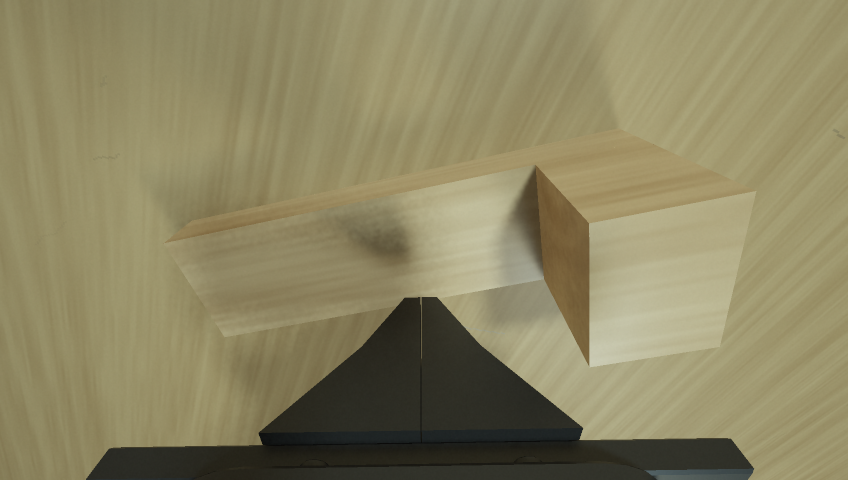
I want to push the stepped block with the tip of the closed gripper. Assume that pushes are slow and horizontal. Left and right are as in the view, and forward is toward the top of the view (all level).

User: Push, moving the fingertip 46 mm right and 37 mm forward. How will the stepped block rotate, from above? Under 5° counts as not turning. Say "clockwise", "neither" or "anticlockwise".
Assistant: neither
